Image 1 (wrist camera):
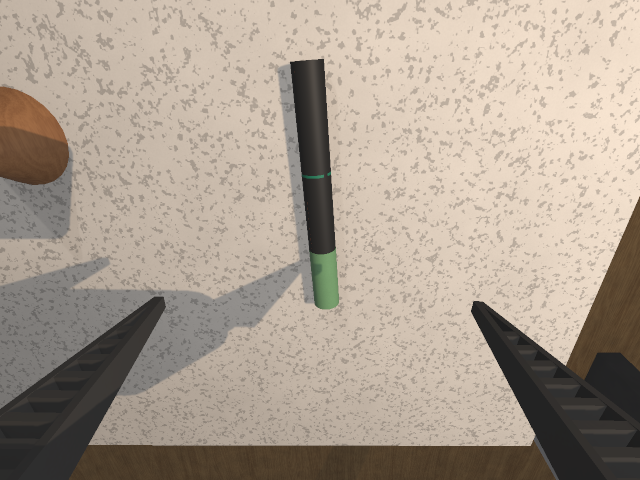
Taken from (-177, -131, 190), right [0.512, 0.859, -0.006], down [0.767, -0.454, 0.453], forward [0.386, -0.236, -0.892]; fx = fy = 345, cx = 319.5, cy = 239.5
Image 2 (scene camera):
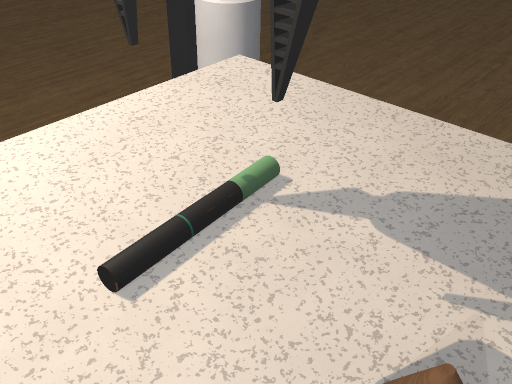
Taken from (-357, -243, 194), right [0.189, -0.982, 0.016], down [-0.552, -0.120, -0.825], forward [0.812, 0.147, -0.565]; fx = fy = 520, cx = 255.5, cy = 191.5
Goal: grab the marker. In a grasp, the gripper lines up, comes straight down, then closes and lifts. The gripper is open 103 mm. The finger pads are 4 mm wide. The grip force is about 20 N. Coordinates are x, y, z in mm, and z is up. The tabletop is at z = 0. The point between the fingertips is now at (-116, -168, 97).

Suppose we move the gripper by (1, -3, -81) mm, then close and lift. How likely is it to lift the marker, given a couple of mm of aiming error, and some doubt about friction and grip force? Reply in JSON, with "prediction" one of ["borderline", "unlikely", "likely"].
{"prediction": "unlikely"}

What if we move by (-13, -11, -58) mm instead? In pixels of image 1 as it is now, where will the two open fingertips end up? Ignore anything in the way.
(179, 218) and (394, 221)

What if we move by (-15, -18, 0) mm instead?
(91, 292) and (403, 296)
